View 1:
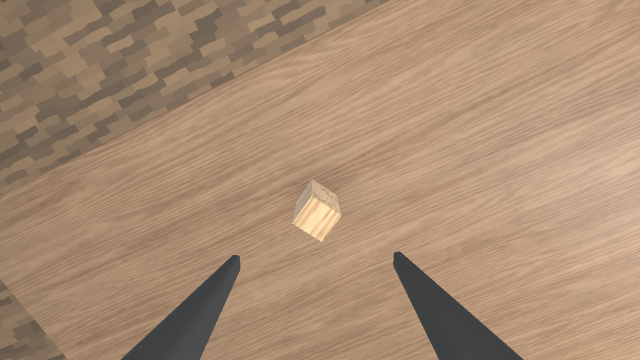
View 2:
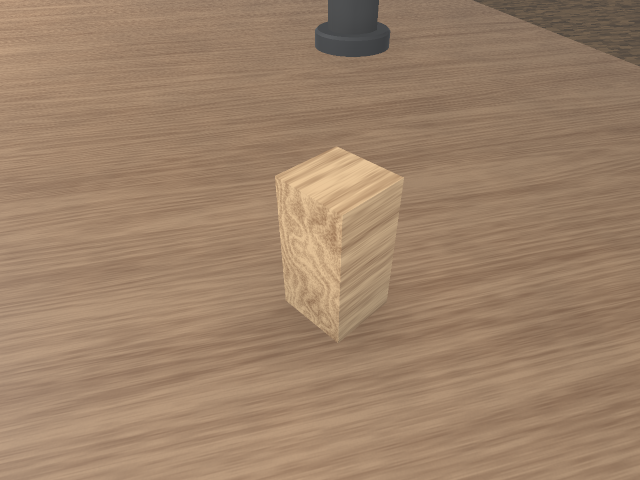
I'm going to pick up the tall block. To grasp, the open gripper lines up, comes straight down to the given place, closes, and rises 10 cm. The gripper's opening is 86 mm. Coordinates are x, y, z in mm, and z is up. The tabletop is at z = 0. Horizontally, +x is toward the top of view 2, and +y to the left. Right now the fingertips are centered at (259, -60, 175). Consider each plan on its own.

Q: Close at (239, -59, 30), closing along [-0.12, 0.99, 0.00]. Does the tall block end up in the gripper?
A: No

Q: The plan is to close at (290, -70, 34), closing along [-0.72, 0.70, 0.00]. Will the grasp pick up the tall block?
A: Yes.

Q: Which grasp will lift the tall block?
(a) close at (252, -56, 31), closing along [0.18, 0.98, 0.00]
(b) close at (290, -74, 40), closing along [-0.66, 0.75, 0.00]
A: (b)

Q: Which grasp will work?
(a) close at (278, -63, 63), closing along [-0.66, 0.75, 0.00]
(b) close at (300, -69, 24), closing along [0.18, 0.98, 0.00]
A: (a)

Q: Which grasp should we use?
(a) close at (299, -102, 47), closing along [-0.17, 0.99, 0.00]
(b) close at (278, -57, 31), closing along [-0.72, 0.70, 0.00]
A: (b)

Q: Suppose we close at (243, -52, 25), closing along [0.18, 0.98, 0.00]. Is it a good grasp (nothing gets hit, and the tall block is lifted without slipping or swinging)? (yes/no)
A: no

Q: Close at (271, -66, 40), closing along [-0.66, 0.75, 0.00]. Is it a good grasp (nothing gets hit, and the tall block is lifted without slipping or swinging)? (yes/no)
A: yes

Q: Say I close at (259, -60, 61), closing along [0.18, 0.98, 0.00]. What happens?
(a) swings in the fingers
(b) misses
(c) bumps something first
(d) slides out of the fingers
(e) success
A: d

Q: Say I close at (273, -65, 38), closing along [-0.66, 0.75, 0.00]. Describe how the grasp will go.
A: It's held firmly, and lifts cleanly.
